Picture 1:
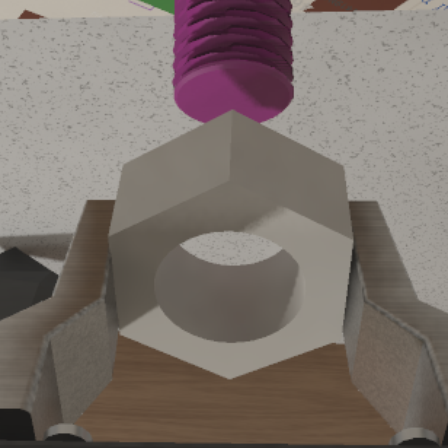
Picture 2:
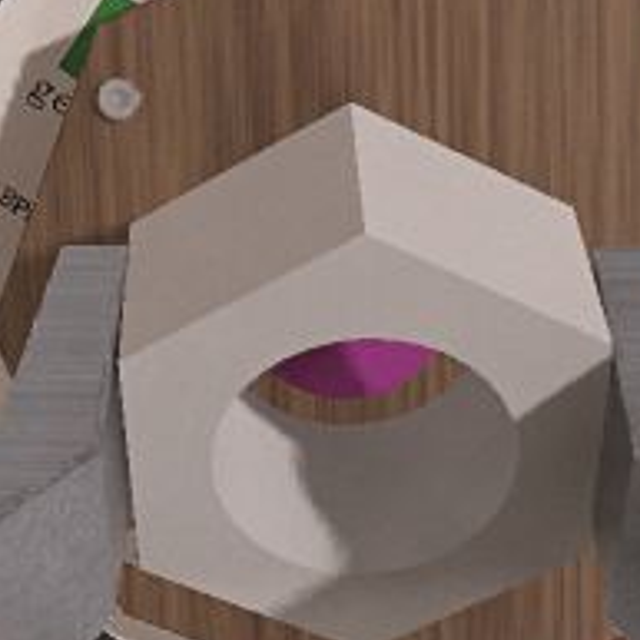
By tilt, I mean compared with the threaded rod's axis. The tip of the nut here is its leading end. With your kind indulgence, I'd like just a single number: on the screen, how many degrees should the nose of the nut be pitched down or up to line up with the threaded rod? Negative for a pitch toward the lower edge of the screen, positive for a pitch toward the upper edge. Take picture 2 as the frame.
-29.2°
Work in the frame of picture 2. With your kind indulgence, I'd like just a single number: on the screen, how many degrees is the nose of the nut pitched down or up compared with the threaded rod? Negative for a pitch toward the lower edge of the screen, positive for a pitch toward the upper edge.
+29.2°
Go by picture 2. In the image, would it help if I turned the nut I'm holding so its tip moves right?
Yes
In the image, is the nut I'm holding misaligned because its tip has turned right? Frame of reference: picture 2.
No
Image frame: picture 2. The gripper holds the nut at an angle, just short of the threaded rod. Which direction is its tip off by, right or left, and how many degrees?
Left, 2.3 degrees
